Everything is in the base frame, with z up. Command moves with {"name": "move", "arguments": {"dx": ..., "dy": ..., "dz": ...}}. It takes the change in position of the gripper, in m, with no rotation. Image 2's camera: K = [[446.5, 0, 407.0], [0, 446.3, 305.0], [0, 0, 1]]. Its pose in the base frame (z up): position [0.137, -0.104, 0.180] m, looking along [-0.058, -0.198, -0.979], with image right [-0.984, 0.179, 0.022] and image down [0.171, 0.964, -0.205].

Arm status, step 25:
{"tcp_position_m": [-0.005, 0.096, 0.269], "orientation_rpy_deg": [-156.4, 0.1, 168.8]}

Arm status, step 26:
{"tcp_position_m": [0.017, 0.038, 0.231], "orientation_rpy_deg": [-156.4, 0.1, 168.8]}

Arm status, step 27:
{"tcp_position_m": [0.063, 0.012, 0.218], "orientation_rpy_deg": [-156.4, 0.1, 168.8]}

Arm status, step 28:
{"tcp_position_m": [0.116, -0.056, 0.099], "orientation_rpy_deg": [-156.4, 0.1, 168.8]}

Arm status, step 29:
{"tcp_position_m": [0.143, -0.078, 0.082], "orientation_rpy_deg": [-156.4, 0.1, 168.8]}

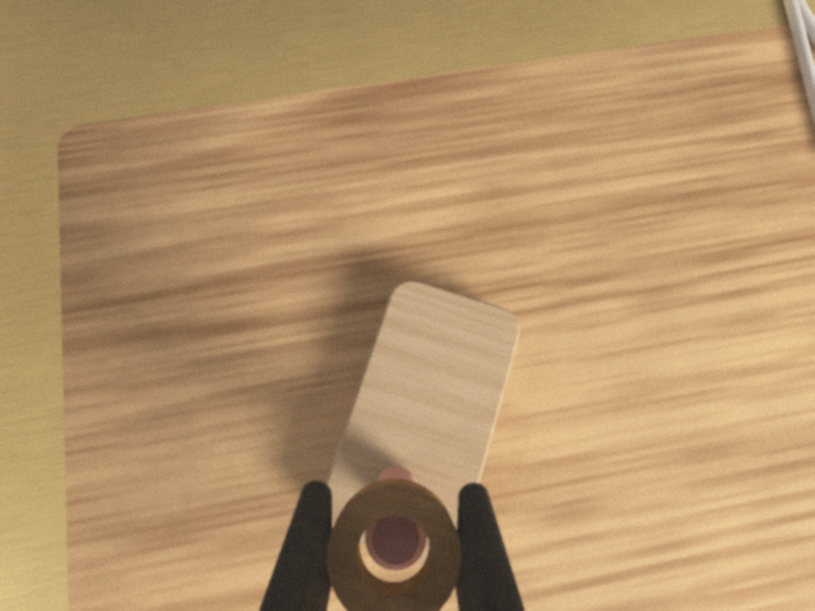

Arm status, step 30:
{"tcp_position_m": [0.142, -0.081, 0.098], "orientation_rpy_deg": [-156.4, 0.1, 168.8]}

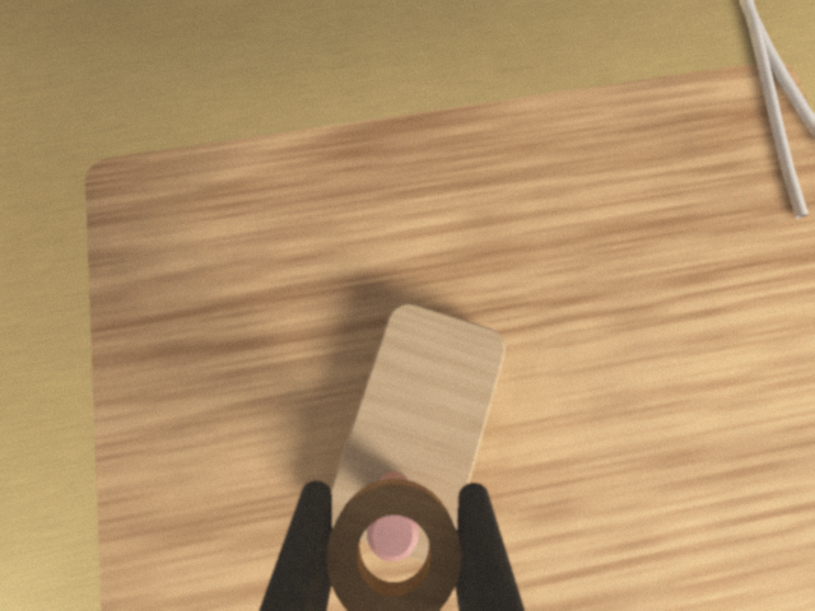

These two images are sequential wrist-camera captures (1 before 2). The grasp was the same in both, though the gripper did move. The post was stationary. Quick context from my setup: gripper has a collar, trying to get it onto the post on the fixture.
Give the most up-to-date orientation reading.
[-156.4, 0.1, 168.8]
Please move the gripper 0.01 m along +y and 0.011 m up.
{"name": "move", "arguments": {"dx": 0.000, "dy": 0.010, "dz": 0.011}}
